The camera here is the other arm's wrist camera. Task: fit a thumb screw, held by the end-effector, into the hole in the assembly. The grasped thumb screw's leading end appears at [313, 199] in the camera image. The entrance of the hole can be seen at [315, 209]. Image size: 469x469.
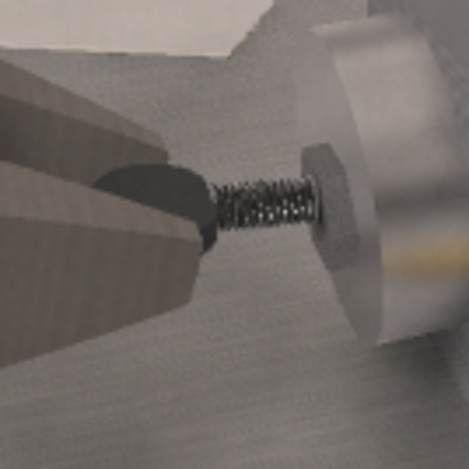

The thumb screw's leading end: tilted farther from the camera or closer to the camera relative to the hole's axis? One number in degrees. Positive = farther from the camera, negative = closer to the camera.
3

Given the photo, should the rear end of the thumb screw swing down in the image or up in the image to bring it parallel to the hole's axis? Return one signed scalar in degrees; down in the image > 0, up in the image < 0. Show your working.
Leading end at [313, 199]
20 mm back along its center line: [187, 210]
If it were straight, that would be at [188, 225]
The difference has a component of 15.0 px up in the image
At about 6.48 px/mm, that's 15.0 / 6.48 = 2.3 mm
Its rear end leans asin(2.3 / 20) = 7° that way, so its leading end points down in the image
Final answer: 7

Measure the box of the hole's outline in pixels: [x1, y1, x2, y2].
[307, 182, 322, 237]

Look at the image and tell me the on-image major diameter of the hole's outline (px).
56

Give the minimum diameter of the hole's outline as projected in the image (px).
10

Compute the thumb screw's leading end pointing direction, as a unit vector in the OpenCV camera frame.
[0.97, -0.07, 0.23]

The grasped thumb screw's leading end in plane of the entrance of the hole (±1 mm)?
yes

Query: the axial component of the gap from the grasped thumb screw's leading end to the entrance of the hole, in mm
0.6

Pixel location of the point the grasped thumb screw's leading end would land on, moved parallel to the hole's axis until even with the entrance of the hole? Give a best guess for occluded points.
[316, 198]

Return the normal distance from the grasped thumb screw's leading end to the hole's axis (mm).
3.8
